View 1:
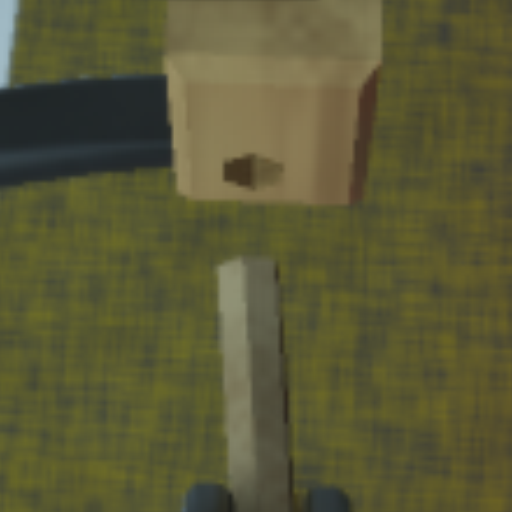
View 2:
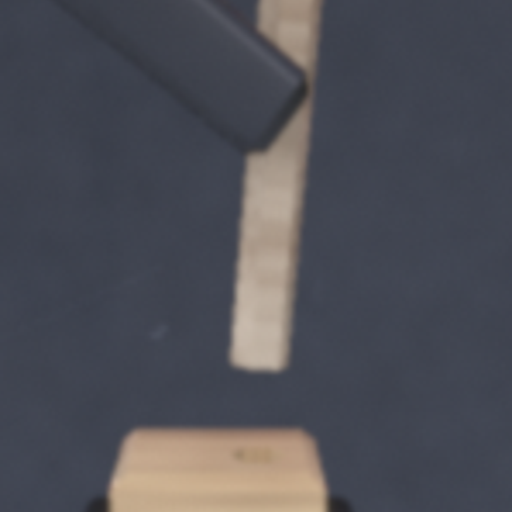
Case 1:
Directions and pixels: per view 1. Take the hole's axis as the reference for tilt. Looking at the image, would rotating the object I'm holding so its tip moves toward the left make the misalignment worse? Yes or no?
Yes
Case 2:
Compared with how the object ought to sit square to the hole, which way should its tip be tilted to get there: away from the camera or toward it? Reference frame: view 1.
Away from the camera
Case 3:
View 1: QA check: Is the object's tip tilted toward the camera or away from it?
The tip is tilted 4° toward the camera.
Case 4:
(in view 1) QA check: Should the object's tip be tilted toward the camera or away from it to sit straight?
The tip should be tilted 4° away from the camera.
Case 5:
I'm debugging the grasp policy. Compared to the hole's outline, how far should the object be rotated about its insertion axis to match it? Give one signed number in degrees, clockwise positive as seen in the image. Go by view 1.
10°
